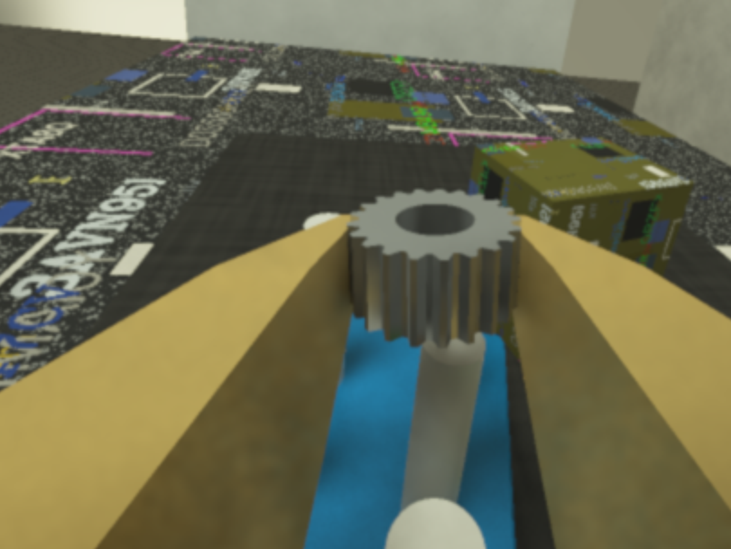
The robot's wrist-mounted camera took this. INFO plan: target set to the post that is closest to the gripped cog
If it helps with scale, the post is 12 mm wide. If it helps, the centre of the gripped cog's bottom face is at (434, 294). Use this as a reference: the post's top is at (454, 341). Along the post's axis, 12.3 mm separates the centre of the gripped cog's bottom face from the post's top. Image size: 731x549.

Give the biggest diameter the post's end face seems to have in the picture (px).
64 px

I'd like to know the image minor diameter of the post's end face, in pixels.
46 px

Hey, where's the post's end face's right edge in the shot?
(485, 346)

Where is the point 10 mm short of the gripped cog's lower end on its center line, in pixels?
(435, 241)

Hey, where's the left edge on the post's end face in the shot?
(422, 336)

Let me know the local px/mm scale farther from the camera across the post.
3.8

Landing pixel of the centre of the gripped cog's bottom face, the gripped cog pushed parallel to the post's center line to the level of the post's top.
(427, 350)

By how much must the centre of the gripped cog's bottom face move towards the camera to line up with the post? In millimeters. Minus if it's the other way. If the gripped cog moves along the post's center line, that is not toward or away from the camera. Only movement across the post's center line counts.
-3.4

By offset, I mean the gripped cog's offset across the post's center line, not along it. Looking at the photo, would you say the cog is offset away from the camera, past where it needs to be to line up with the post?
No

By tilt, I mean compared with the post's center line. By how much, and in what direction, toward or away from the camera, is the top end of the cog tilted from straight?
4.8° away from the camera

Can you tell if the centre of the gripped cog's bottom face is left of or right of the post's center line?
Left
